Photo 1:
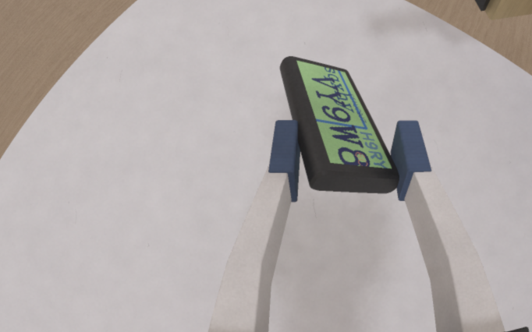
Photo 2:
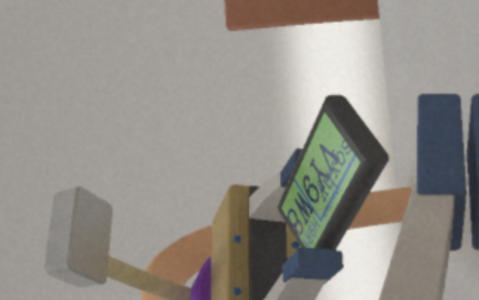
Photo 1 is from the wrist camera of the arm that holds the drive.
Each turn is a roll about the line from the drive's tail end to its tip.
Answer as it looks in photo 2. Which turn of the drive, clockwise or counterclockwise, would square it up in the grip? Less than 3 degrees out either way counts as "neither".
clockwise
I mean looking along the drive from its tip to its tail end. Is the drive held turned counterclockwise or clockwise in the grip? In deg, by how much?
counterclockwise, 25 degrees
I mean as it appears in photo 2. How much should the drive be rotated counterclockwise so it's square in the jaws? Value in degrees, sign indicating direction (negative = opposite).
-25
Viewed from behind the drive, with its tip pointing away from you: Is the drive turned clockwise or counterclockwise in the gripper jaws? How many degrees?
clockwise, 25 degrees
